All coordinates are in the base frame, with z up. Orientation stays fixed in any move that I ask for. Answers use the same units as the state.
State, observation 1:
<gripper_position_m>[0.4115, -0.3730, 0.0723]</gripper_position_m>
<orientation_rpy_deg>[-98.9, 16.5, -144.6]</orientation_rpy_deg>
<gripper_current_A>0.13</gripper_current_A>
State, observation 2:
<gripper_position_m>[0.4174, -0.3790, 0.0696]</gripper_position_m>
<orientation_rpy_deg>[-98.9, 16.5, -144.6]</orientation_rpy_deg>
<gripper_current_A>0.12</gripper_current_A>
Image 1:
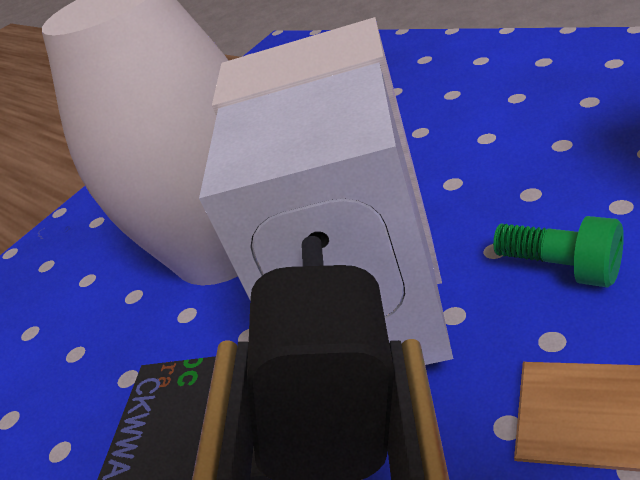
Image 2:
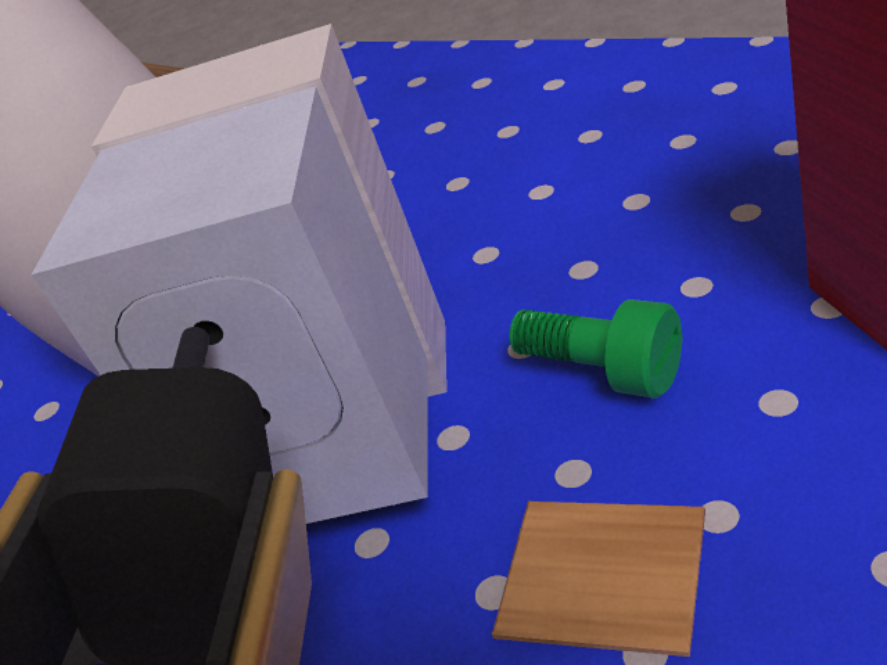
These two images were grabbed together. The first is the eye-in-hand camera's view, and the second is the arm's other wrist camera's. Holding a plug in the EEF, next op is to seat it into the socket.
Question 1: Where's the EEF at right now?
[0.4174, -0.3790, 0.0696]

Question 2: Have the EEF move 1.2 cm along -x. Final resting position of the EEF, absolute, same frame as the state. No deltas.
[0.4054, -0.3790, 0.0696]
